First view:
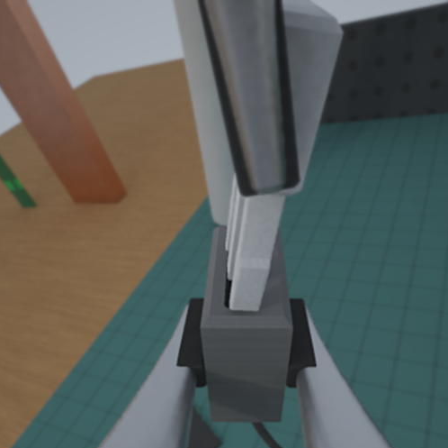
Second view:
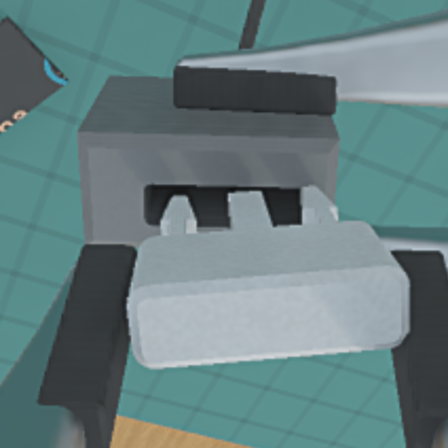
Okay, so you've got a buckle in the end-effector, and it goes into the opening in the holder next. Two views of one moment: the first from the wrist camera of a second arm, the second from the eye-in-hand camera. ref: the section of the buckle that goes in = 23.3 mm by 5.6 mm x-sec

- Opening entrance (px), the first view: (241, 271)
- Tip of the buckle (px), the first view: (240, 274)
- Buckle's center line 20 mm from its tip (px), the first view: (256, 183)
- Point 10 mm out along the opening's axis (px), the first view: (240, 230)
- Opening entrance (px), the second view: (226, 207)
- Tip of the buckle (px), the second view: (245, 210)
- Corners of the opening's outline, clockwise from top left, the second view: (143, 183), (311, 188), (308, 229), (144, 225)
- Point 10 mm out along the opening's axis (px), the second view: (225, 234)
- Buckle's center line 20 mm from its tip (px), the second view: (254, 250)
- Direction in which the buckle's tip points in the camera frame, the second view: [-0.07, -0.35, 0.93]
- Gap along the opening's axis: 1.1 mm
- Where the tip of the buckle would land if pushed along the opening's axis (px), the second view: (245, 207)
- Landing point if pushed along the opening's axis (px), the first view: (240, 279)
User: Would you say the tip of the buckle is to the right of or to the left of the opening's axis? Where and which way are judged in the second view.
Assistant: Right
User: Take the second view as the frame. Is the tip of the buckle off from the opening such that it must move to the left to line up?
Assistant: Yes
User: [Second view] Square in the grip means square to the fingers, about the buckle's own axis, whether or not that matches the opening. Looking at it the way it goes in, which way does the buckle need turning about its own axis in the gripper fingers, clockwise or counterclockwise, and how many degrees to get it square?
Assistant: 4° clockwise
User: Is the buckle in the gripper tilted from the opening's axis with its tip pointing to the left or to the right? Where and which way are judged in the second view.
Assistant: Left
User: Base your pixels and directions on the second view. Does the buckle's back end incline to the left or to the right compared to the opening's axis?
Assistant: Right
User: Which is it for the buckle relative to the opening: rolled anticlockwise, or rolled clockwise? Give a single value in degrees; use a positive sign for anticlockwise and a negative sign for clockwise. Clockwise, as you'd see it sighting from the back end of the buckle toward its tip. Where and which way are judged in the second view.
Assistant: 5
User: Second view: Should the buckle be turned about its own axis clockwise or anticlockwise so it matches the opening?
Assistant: Clockwise
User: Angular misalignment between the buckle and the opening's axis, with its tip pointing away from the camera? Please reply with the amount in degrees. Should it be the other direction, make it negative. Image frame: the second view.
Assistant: 8
